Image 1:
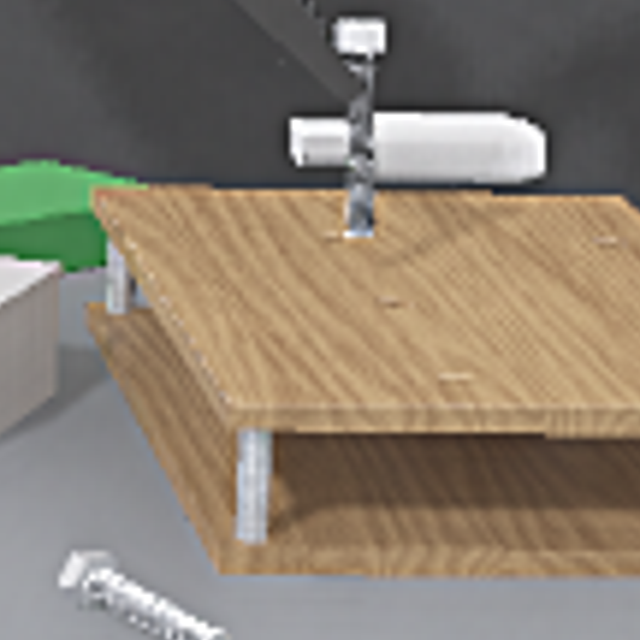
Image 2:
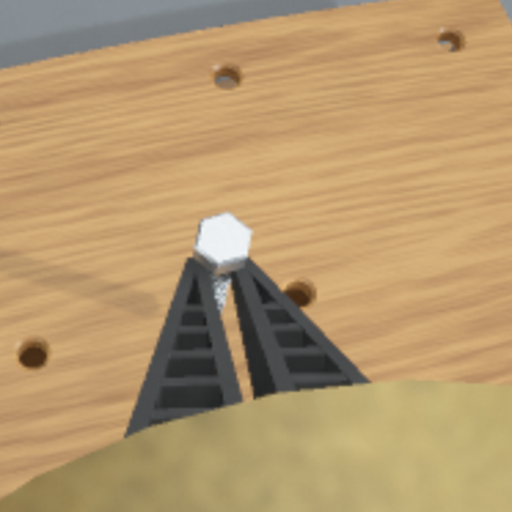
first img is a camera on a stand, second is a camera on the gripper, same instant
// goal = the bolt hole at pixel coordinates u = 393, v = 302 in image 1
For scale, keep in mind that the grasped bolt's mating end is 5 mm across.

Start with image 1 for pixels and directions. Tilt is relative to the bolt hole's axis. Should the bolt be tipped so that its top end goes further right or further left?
right
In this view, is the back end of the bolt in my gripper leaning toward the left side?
Yes
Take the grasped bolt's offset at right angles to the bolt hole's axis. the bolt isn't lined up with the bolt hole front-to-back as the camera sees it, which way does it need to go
forward, toward the camera
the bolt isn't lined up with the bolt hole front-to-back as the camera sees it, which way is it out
back, away from the camera
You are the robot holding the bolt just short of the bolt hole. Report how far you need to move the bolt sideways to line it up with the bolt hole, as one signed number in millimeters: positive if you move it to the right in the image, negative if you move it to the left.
+6.0 mm
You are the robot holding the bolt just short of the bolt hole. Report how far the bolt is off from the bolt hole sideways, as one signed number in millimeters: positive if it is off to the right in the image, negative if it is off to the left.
-6.0 mm
